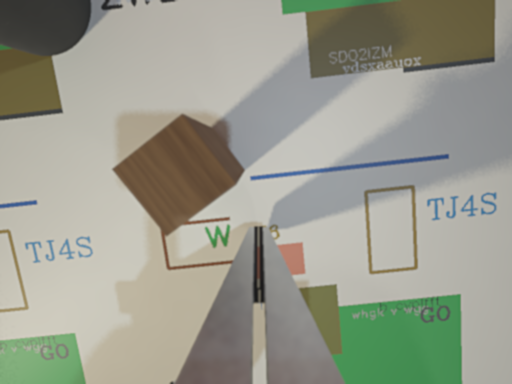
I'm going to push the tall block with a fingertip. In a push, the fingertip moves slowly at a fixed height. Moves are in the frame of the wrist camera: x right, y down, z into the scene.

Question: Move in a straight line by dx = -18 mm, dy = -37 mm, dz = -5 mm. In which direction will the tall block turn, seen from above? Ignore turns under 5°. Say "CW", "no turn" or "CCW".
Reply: CCW

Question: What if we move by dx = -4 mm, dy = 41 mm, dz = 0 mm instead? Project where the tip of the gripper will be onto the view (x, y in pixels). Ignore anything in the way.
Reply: [250, 318]
